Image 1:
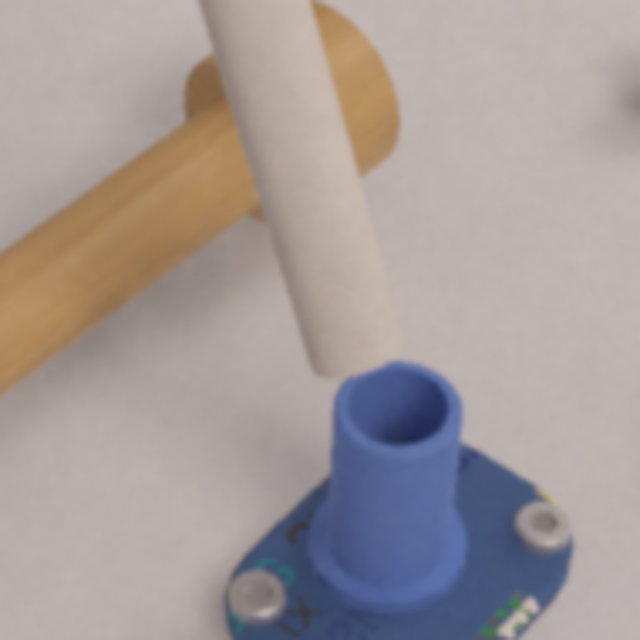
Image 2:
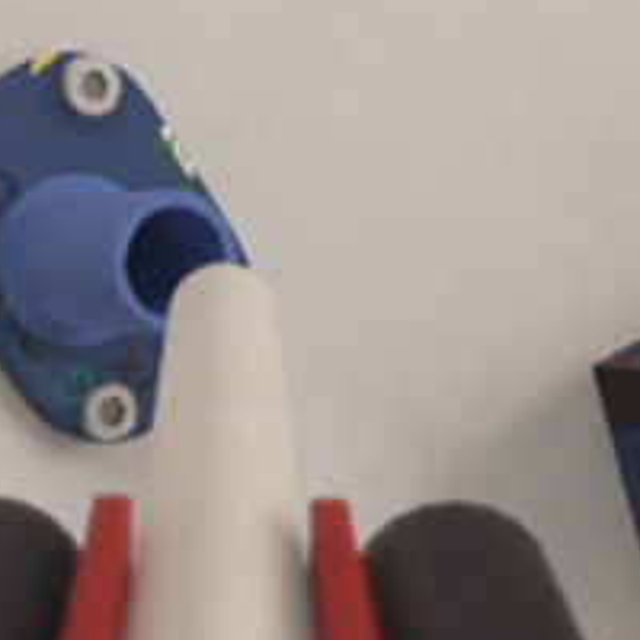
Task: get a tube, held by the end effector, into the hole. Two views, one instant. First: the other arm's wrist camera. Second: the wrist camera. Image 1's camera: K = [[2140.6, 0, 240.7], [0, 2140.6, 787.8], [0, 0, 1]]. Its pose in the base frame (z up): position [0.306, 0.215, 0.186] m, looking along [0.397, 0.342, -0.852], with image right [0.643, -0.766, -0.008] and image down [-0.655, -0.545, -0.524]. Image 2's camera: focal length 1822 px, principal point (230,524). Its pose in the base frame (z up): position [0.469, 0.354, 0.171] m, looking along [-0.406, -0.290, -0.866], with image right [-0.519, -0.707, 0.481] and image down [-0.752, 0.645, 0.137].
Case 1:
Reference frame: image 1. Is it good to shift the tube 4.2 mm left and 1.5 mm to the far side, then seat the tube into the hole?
Not yet. That move goes the wrong way. Tilt the tube's rear end 19° right and 24° to the near side, pivoting on its tip. Move the tube 4.2 mm right and 1.5 mm to the far side. Then push it straight in.
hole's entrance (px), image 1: (398,406)
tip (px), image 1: (357,355)
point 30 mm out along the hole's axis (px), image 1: (417,171)
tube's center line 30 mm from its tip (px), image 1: (266,43)
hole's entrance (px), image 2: (176,263)
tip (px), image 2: (223,317)
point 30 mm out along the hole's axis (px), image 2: (360,268)
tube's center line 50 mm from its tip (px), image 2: (220,509)
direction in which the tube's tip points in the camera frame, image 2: [0.00, -0.33, 0.94]
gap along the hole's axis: 8.5 mm
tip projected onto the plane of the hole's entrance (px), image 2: (177,314)
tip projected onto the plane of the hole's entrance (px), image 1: (354,416)
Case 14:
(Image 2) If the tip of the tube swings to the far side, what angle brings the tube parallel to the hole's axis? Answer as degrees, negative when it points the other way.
-28
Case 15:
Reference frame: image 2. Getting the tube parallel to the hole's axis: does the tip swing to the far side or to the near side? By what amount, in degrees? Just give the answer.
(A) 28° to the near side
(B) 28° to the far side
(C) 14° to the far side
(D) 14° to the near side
A
